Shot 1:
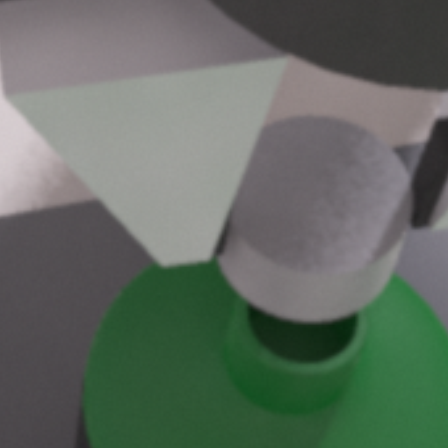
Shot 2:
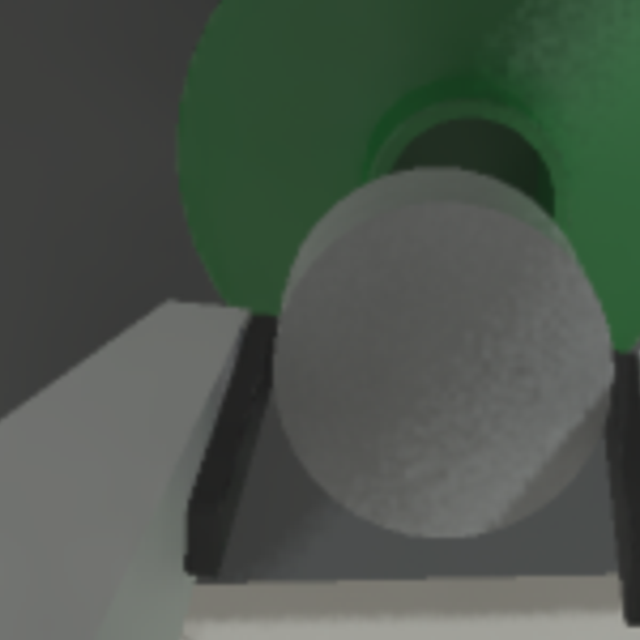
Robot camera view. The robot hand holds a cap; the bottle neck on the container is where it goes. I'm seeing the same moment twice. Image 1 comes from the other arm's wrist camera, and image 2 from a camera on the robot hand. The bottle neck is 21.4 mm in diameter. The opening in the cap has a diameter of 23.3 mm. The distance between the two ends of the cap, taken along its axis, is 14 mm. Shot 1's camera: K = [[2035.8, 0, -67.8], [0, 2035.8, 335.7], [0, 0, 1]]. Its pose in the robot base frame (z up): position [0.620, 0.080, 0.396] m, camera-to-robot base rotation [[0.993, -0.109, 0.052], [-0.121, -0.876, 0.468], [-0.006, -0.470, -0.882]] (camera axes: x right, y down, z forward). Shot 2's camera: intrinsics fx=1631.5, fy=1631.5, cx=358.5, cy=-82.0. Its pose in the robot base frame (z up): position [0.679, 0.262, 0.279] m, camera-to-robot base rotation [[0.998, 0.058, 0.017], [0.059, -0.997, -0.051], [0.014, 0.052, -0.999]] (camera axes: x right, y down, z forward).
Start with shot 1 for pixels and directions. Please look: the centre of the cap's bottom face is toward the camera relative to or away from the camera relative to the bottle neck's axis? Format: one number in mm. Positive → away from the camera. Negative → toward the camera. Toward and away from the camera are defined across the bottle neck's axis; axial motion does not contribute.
-6
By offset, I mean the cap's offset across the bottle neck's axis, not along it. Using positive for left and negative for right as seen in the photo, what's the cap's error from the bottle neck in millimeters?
+3 mm
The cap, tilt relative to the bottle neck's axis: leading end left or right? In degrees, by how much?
right, 1.3°
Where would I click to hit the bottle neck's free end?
(302, 314)
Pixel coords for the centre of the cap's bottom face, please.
(305, 243)
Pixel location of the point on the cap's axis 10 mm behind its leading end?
(314, 206)
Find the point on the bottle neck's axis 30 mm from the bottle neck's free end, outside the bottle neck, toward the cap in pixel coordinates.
(334, 215)
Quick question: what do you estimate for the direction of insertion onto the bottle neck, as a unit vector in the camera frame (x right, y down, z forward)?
[0.01, 0.47, 0.88]
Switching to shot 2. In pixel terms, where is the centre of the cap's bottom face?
(436, 319)
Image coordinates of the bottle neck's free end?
(469, 202)
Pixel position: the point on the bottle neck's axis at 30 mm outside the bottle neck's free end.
(498, 282)
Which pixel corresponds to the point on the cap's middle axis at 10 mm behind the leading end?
(441, 356)
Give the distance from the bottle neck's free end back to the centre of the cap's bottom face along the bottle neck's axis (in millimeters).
29 mm
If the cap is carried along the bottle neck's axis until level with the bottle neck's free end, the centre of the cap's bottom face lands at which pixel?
(418, 234)
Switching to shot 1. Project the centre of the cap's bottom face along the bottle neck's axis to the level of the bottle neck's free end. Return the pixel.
(275, 338)
